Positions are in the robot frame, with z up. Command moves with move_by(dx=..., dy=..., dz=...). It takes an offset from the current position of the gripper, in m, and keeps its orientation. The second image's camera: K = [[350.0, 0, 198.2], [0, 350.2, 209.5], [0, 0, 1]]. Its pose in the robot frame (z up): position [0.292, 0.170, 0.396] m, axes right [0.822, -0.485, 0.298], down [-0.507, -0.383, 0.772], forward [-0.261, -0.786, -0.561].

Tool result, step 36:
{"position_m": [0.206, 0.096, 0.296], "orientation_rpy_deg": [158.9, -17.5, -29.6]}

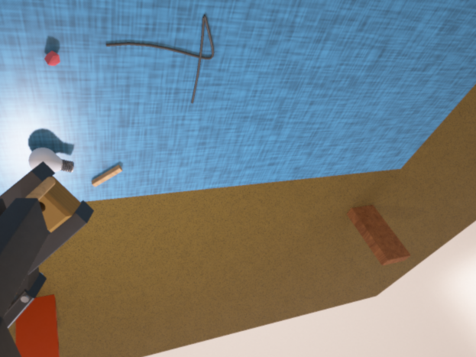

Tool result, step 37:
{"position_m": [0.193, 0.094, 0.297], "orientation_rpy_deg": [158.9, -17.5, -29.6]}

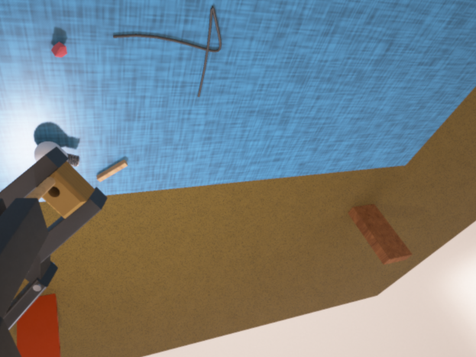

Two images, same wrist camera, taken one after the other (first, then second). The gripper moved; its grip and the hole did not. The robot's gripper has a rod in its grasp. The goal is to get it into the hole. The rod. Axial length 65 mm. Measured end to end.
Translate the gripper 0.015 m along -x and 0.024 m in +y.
move_by(dx=-0.015, dy=0.024, dz=0.000)
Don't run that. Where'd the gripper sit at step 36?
[0.206, 0.096, 0.296]
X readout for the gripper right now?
0.193 m
